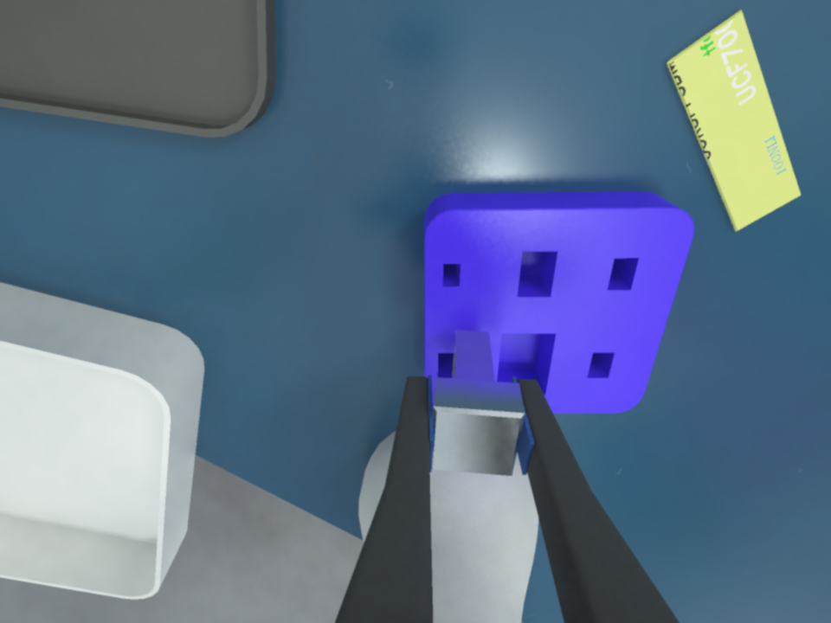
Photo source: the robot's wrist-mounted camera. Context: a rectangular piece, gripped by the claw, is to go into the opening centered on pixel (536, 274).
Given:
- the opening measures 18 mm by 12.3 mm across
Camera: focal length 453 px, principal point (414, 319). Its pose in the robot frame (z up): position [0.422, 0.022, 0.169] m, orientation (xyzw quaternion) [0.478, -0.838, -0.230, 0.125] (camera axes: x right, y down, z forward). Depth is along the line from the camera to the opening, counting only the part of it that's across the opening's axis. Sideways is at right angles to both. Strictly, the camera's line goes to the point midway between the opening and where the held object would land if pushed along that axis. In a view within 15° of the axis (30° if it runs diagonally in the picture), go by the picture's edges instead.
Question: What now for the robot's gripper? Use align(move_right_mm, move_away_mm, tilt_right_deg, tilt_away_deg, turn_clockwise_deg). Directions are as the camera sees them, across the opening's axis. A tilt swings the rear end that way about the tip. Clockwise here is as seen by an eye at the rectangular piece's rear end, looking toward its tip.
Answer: align(31.1, -17.3, 4, 1, -2)
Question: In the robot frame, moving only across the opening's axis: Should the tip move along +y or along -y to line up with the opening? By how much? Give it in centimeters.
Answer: -y, 3.36 cm
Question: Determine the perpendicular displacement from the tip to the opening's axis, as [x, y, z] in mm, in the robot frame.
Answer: [11.5, -33.6, 0.0]
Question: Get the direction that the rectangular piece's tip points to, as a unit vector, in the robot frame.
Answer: [-0.03, -0.06, -1.00]
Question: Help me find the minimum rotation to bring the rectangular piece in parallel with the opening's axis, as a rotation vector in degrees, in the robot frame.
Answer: [3, -2, 0]
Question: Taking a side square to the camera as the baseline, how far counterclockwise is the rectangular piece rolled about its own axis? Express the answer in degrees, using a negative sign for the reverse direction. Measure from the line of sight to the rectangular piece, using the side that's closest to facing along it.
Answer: -7
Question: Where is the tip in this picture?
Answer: (470, 351)
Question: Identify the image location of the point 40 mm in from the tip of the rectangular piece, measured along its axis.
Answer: (473, 427)
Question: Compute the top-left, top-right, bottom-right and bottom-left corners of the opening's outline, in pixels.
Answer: (522, 251), (557, 251), (550, 297), (517, 297)
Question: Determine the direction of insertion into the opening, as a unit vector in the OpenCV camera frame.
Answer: [0.01, -0.50, 0.86]
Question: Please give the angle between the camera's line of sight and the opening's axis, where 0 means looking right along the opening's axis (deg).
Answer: 28°
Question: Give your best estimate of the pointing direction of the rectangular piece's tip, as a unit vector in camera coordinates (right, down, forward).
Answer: [0.08, -0.51, 0.86]
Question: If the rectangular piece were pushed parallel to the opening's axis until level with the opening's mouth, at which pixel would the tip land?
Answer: (468, 338)
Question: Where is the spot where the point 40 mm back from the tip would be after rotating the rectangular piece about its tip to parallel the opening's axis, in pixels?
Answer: (483, 427)
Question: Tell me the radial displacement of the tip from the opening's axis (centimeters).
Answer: 3.55 cm
